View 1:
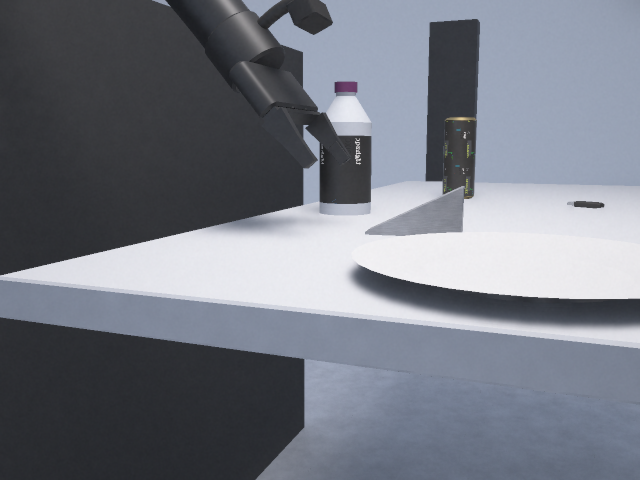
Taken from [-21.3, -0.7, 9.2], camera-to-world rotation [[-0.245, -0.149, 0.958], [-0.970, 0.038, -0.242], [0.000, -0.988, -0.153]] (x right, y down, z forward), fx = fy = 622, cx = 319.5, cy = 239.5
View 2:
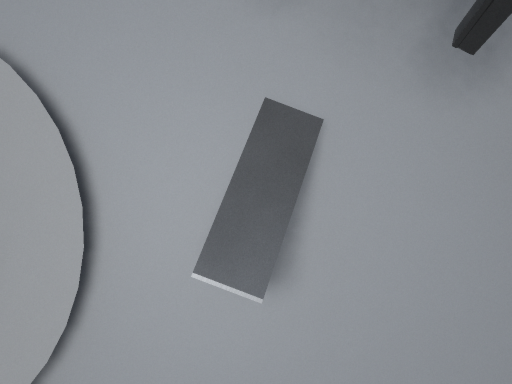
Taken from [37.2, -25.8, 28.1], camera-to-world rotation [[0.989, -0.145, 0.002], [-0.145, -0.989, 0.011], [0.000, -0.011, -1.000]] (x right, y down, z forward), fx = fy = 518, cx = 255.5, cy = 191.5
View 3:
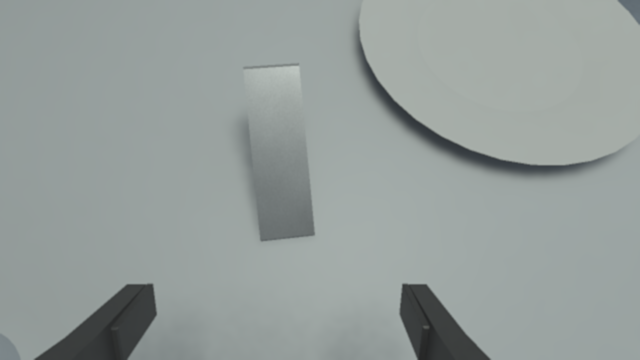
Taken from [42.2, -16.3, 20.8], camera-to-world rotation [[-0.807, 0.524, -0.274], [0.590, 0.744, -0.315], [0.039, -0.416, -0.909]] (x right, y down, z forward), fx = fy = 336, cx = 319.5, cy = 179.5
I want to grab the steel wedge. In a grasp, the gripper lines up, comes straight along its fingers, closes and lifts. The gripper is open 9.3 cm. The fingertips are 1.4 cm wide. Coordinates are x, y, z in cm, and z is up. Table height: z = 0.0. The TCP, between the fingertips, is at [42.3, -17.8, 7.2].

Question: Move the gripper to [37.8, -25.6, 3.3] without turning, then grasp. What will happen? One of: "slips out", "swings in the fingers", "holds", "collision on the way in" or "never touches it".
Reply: never touches it
